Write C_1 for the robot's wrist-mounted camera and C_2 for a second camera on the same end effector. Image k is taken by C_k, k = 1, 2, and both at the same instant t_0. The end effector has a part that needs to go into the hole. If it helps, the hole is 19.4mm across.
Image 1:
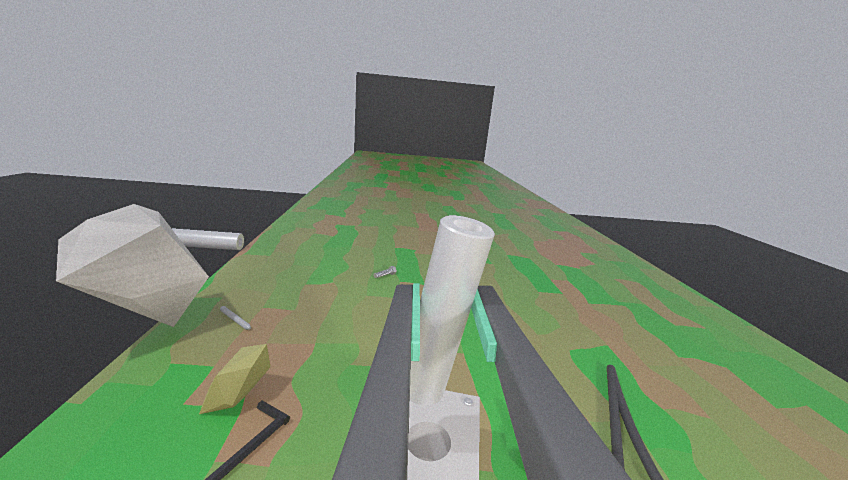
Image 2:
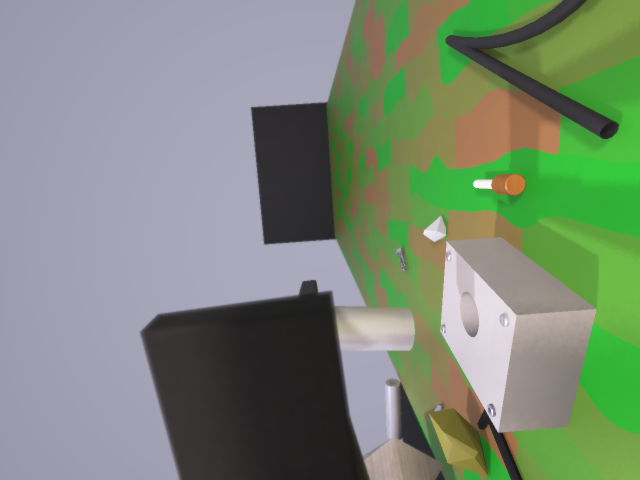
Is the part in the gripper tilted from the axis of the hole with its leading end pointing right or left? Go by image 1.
left
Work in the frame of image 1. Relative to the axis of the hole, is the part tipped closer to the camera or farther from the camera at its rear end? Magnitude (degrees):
2 degrees closer
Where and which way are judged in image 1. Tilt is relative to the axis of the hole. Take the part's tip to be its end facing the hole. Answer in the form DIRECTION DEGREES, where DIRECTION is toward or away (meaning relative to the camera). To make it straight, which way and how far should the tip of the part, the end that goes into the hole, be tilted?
toward 2
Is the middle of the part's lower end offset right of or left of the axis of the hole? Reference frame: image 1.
left
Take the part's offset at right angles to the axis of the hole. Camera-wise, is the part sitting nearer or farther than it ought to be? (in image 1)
farther
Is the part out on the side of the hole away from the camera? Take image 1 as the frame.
Yes
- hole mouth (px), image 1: [428, 440]
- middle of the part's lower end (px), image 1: [421, 386]
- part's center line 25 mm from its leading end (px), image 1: [436, 336]
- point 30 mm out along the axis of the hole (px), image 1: [435, 382]
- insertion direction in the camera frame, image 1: [-0.09, 0.94, 0.32]
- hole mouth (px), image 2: [468, 314]
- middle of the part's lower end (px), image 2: [407, 328]
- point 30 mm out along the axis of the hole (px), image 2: [399, 319]
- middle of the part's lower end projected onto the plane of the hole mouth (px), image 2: [467, 324]
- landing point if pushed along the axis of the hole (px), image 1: [416, 436]
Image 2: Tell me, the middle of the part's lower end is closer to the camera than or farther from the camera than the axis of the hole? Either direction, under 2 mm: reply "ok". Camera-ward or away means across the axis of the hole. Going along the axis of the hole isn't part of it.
farther
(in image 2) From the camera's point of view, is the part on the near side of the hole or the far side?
The far side.
